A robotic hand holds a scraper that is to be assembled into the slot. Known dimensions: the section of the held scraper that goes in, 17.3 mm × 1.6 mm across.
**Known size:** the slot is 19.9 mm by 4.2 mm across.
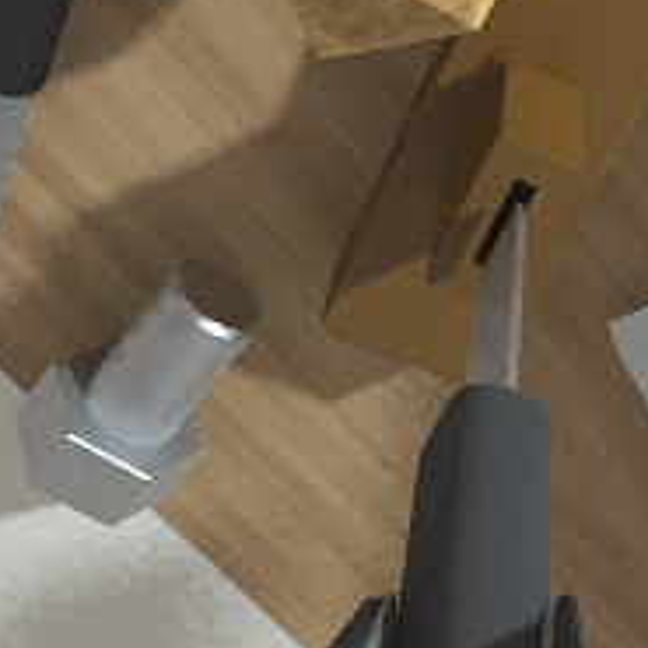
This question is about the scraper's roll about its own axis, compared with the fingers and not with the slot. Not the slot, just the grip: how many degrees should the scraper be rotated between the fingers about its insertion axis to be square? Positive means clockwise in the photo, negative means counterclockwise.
-27°
